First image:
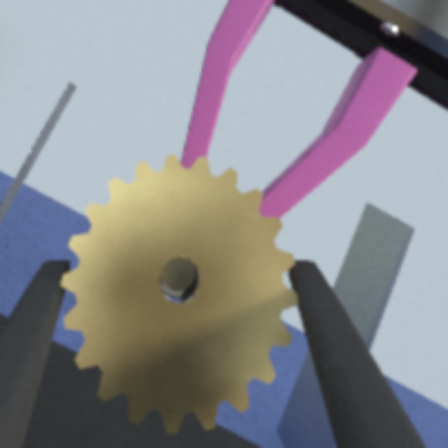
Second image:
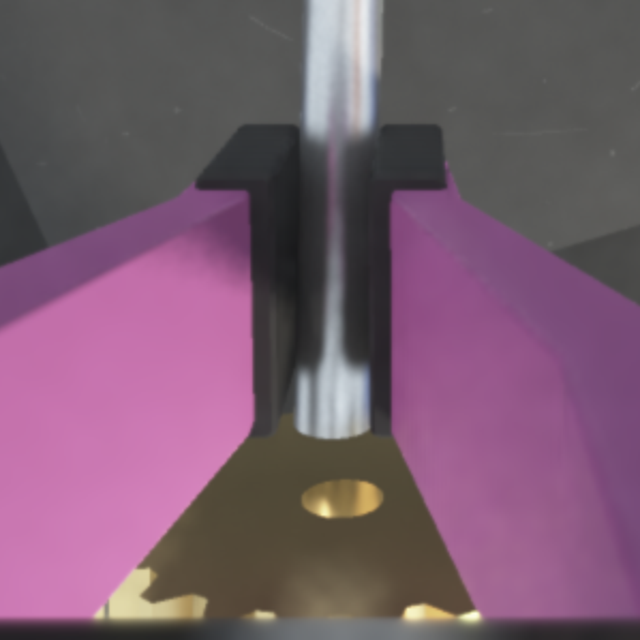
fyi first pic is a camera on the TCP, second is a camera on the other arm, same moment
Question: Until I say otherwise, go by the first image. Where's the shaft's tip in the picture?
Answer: [178, 271]
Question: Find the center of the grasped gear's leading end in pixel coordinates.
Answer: [179, 279]
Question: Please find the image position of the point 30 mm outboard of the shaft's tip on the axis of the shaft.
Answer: [177, 271]
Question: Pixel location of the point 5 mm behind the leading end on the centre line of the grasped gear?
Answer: [179, 279]
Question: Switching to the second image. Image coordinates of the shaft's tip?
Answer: [333, 422]
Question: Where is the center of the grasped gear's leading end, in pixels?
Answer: [342, 497]
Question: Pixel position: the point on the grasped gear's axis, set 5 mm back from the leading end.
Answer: [342, 542]
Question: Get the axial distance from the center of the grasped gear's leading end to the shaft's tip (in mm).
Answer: 8.9 mm
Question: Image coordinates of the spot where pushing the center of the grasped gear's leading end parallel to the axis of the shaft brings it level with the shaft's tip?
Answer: [344, 418]
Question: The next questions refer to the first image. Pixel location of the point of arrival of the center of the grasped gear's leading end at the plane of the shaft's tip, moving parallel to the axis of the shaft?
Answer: [179, 278]
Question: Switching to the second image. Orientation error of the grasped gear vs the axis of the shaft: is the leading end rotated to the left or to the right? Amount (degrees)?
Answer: Left, 1 degree
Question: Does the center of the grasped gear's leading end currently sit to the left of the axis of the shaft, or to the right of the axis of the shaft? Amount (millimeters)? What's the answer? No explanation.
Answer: Right, 1.2 mm
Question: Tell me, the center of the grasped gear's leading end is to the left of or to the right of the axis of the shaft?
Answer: Right
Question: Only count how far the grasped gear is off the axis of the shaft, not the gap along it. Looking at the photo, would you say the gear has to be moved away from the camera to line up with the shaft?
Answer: No
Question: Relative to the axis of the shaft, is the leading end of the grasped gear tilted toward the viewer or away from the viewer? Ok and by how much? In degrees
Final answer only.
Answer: Away, 1 degree
